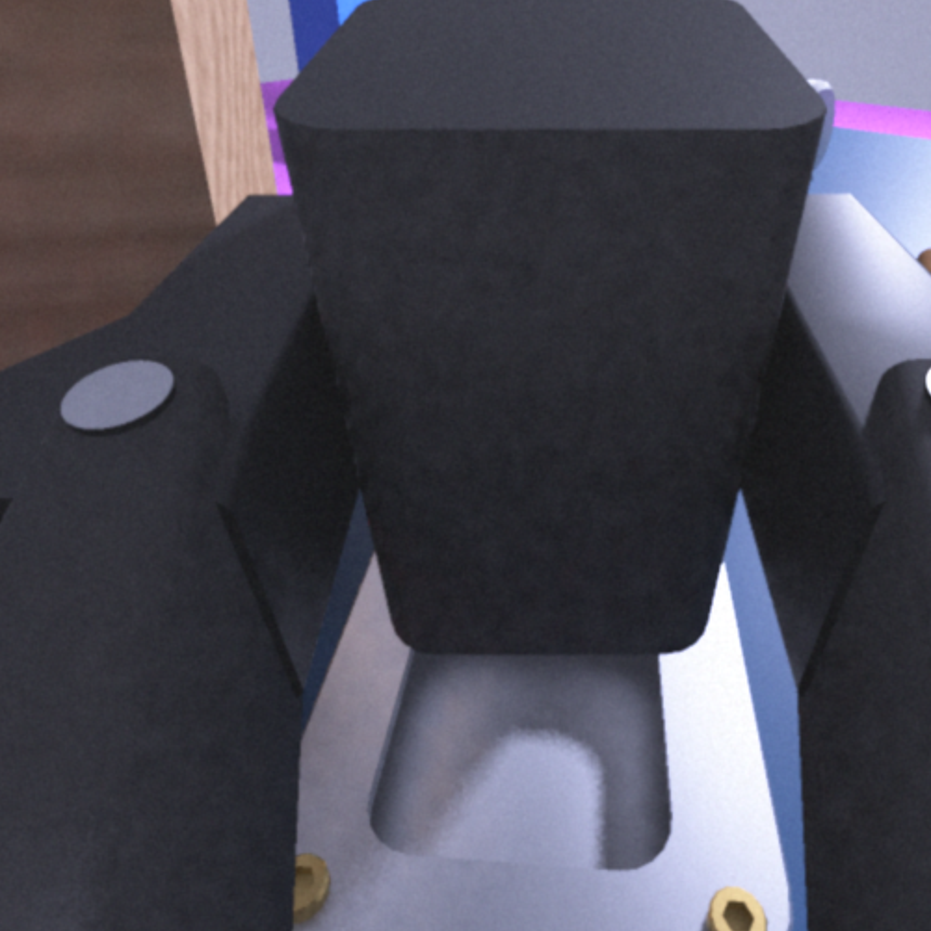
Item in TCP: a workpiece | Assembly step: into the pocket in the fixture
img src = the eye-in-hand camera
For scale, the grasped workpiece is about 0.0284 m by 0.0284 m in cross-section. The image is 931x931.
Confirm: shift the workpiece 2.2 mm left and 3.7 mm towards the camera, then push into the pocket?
No. Tilt the workpiece's rear end 10.0° away from the camera, pivoting on its tip. Turn it 3.8° clockwise, as seen from its rear end. Then make that move, and guide it straight in.

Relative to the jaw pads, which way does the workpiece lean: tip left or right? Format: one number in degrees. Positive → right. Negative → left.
0.0
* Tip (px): (550, 519)
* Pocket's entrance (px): (528, 713)
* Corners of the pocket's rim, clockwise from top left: (423, 600), (656, 613), (677, 875), (353, 850)
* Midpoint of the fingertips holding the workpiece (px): (550, 290)
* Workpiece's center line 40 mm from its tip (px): (550, 135)
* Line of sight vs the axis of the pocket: 35.6°
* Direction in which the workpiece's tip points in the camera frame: [0.00, 0.80, 0.60]
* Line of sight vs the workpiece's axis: 38.7°

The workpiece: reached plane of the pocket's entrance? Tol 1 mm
No
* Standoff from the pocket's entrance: 24.3 mm
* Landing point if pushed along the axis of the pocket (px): (548, 684)
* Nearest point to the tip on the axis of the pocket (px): (527, 546)
